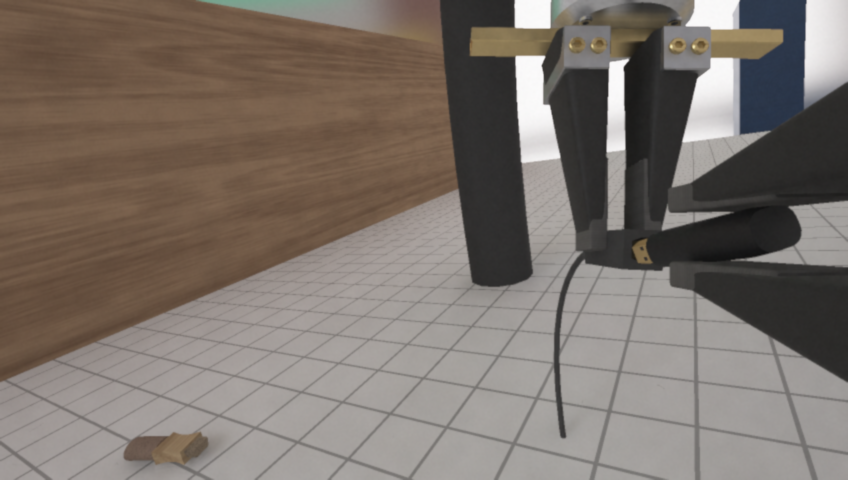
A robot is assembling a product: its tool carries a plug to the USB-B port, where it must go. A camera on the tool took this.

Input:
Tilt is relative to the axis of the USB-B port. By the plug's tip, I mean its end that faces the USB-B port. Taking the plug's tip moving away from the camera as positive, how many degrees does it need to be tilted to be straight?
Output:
5°

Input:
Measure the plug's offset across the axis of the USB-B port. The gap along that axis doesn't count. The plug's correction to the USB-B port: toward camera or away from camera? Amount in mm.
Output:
Away from camera, 1.2 mm.

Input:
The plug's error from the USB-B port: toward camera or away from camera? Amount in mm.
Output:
Toward camera, 1.2 mm.

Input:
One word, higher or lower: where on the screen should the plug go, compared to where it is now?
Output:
higher

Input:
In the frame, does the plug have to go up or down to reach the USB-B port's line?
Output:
It has to go up in the frame.

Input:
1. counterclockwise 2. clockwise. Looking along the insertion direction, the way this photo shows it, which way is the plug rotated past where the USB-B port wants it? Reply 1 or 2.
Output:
1

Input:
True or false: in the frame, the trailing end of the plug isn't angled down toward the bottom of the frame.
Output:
True

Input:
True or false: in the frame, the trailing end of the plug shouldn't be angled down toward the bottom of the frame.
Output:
False
